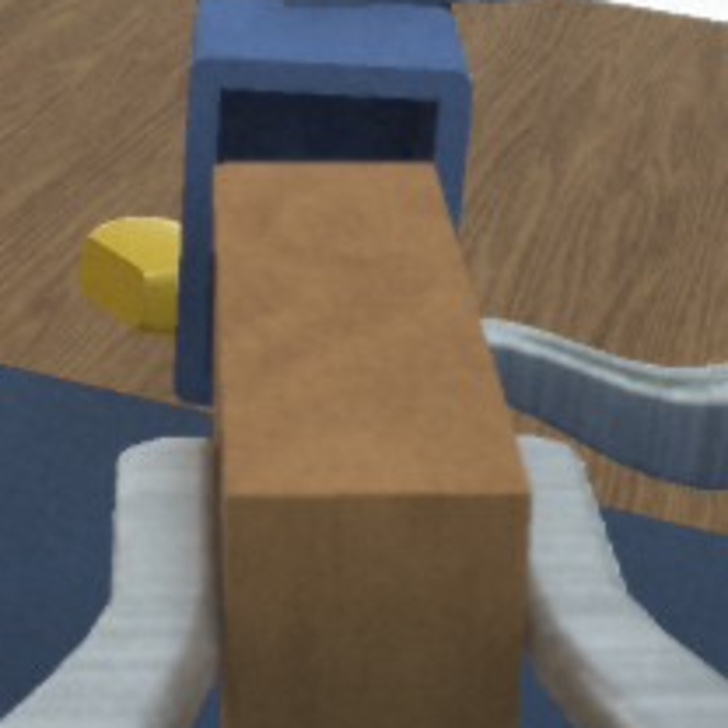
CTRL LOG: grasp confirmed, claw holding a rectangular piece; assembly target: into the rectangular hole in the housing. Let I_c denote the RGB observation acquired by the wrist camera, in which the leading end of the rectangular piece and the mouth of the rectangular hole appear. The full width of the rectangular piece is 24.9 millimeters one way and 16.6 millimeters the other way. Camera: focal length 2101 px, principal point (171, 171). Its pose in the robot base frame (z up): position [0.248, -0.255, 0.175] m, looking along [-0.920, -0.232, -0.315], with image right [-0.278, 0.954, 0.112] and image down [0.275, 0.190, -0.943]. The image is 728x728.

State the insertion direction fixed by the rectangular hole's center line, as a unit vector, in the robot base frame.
[-0.97, -0.25, 0.06]
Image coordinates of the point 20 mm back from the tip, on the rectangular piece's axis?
(337, 439)
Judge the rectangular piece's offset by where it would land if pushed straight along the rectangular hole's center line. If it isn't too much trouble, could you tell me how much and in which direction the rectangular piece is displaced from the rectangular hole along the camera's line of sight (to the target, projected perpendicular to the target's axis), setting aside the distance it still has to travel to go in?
3 mm away from the camera
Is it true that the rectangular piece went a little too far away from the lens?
Yes
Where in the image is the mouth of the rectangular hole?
(318, 243)
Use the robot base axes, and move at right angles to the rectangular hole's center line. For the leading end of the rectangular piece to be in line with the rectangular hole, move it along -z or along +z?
+z
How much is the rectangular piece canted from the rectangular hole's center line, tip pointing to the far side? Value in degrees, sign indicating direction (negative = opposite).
0
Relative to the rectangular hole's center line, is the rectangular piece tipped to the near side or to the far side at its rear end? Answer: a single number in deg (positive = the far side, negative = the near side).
0
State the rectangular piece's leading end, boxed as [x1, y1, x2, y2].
[212, 162, 432, 453]
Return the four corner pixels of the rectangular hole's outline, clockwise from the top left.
(220, 88), (439, 100), (411, 390), (203, 378)
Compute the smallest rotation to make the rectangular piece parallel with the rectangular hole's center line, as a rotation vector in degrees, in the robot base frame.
[0, 0, -2]
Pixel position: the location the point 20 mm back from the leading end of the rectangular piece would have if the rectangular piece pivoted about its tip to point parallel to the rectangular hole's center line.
(327, 438)
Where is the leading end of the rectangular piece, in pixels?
(319, 312)
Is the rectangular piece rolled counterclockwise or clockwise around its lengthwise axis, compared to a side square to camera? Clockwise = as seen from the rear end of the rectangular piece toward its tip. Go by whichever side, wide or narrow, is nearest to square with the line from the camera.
clockwise
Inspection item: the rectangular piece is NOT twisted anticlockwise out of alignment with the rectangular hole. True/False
False
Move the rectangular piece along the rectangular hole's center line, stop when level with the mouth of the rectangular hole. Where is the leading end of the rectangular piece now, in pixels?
(317, 274)
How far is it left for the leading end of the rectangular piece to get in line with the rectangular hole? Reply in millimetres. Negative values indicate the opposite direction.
0
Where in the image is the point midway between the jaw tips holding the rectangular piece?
(346, 455)
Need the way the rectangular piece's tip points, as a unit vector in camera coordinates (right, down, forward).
[0.00, -0.37, 0.93]
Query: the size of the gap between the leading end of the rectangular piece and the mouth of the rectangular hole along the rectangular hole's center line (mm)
7
